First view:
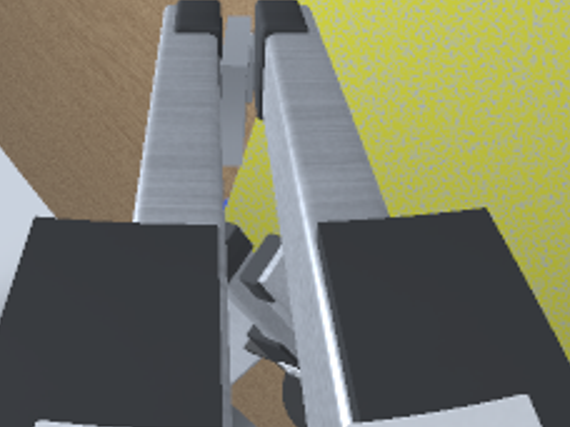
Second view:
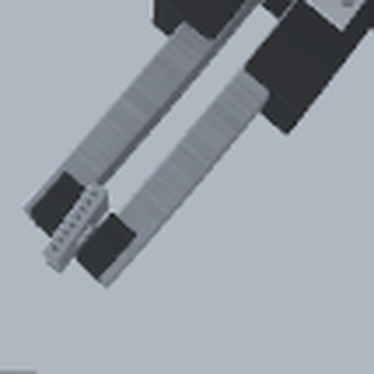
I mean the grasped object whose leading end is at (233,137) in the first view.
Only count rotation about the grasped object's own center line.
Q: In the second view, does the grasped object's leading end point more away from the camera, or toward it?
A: Toward
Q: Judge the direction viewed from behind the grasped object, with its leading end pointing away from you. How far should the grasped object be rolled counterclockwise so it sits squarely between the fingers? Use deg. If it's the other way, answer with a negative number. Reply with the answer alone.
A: 6
